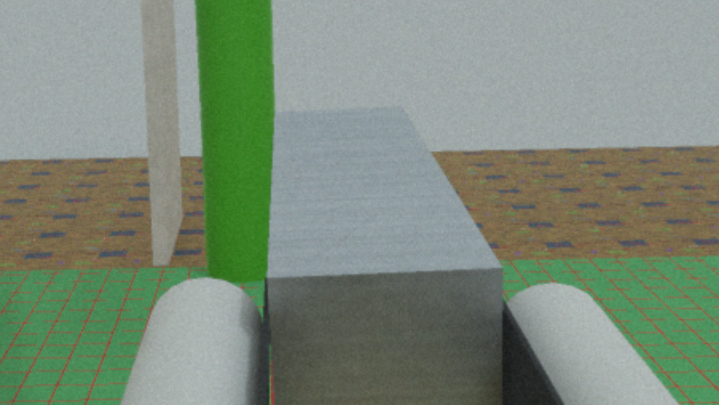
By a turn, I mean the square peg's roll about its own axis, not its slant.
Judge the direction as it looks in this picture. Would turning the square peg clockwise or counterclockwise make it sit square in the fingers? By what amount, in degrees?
Clockwise, 4°
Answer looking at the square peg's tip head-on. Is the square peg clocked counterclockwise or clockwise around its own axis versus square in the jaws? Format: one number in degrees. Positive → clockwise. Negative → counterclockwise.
+4
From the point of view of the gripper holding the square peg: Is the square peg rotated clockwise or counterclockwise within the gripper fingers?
Counterclockwise
